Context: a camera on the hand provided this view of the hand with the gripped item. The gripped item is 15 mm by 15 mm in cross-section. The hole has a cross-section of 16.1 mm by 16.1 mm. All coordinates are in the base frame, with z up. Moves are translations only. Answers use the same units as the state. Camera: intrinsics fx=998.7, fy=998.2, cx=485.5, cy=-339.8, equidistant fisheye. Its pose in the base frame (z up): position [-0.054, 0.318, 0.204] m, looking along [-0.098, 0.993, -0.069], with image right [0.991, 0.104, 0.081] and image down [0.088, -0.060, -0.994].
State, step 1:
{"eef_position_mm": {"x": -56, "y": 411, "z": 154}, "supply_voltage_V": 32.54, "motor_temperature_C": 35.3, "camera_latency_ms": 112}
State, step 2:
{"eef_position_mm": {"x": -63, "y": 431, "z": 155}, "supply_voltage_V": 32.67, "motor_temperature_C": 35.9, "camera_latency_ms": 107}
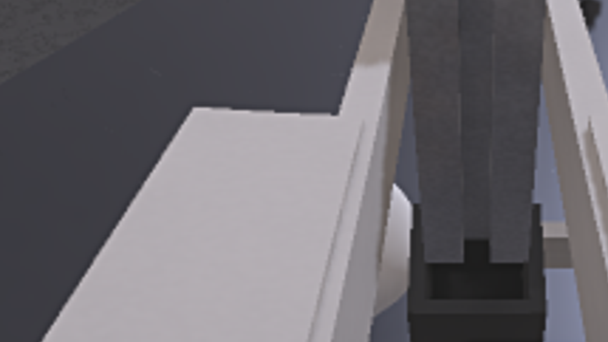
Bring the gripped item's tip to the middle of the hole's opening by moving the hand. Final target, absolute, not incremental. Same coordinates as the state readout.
{"x": -63, "y": 435, "z": 145}
